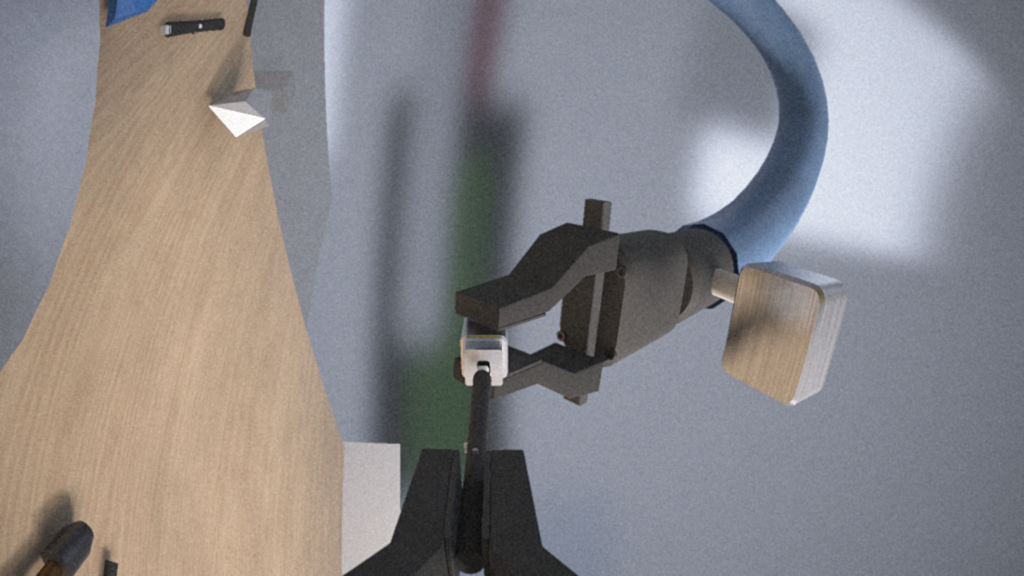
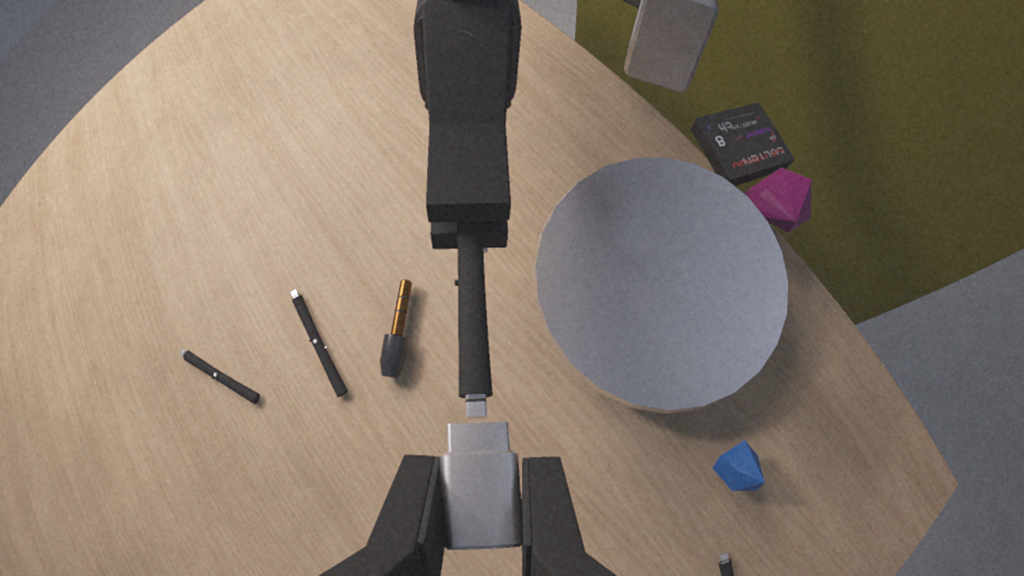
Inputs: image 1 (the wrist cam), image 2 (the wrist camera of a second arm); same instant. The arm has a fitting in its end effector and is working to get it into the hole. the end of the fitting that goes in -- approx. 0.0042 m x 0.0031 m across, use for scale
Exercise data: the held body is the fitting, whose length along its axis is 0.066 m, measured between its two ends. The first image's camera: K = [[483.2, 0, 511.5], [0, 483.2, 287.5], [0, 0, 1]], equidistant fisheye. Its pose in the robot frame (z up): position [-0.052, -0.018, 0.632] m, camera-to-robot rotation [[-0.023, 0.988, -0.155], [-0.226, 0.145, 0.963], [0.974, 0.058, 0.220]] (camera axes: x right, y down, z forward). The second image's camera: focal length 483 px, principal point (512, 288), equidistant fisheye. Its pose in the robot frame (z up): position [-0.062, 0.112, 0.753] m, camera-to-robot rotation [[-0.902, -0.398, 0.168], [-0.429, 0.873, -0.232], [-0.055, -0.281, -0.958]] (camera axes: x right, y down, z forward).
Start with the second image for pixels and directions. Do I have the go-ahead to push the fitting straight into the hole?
Yes. It's lined up and straight, so slide it straight in.
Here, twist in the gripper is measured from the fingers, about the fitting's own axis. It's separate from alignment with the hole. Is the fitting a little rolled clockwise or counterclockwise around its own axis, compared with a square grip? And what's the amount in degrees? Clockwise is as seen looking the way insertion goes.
0.0°
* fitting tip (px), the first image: (482, 372)
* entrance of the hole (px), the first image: (483, 368)
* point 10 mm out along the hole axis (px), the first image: (482, 386)
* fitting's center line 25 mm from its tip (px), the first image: (478, 425)
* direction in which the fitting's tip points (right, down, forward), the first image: [-0.01, -0.35, 0.94]
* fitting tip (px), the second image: (476, 417)
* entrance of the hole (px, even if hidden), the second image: (477, 427)
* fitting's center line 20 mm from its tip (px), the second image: (472, 326)
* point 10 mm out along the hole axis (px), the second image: (475, 380)
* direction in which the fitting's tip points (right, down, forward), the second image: [0.07, 0.89, -0.45]
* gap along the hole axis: 2 mm
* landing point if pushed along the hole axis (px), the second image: (477, 427)
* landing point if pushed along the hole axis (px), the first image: (483, 368)
